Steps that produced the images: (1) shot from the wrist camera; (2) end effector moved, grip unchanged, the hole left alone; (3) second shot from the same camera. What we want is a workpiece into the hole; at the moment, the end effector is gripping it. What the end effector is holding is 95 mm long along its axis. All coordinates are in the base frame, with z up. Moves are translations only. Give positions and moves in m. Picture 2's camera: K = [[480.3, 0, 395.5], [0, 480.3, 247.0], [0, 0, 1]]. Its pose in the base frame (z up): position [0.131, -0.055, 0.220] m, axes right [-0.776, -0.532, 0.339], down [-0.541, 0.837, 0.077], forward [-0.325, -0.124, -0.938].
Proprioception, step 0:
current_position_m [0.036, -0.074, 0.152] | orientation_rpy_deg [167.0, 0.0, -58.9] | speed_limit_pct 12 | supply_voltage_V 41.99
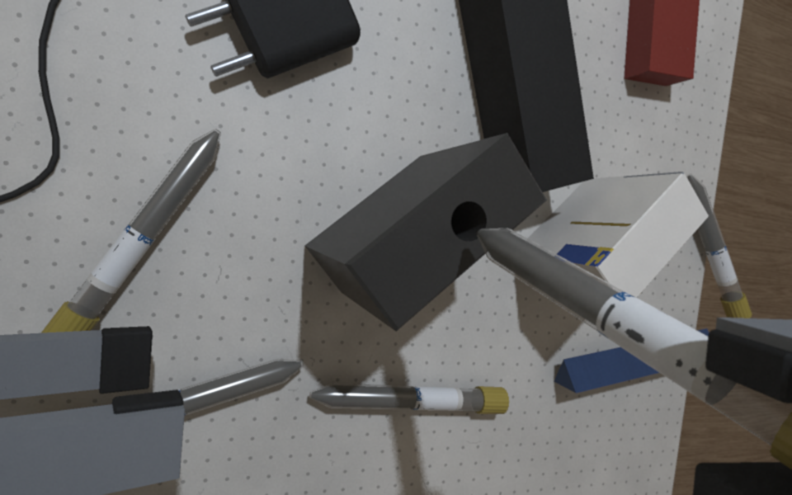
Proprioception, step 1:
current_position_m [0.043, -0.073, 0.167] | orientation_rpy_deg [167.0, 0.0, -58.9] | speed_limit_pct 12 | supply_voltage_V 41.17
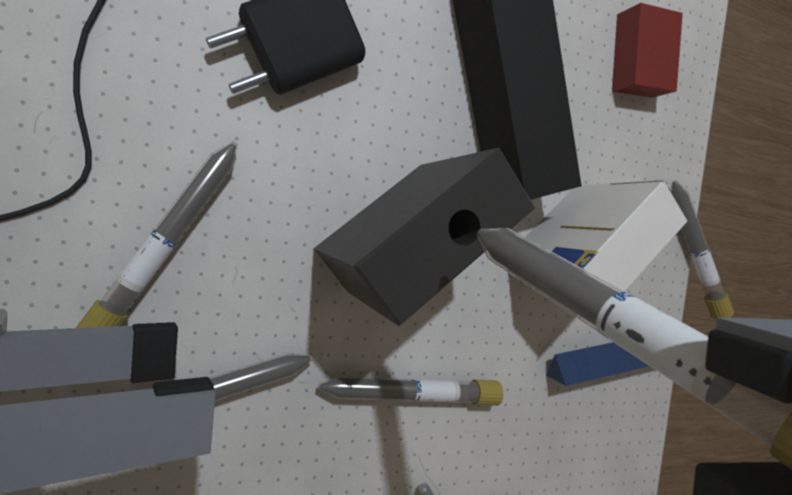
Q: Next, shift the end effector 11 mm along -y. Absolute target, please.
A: [0.043, -0.084, 0.167]
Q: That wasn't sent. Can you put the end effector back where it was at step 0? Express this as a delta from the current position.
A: [-0.007, -0.001, -0.015]
